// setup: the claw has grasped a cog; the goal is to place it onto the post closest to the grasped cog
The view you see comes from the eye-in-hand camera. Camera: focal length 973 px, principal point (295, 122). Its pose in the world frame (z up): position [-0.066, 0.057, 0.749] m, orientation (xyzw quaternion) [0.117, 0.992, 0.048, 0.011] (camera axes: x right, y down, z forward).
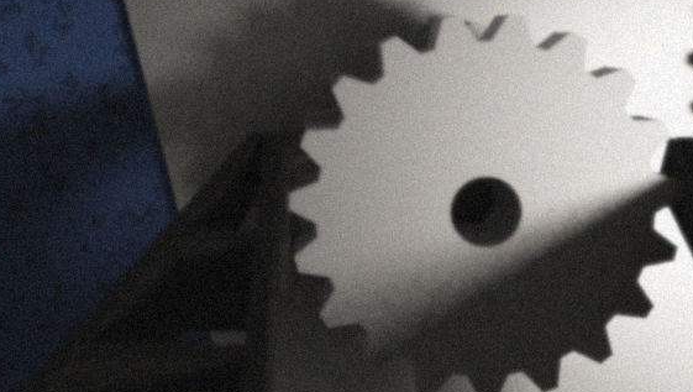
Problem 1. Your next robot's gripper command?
It's lined up and straight, so guide it straight on.
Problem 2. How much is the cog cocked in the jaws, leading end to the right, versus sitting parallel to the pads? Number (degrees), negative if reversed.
0
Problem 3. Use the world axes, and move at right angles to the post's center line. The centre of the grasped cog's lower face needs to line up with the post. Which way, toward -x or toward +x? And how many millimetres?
0.1 mm -x
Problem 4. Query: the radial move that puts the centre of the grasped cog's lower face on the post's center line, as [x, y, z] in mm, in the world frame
[-0.1, 0.7, 0.0]
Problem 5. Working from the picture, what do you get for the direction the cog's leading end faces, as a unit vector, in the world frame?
[0.00, 0.00, -1.00]
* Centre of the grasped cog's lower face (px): (474, 199)
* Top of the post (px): (471, 200)
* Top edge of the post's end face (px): (472, 179)
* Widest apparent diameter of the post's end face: 42 px
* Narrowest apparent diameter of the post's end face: 41 px
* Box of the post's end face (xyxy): [450, 180, 492, 221]
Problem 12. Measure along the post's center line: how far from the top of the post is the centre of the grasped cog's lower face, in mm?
Can't tell exactly when looking along the axis: about 0 to 7 mm. A look from the side would help.
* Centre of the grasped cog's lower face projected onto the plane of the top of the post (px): (470, 195)
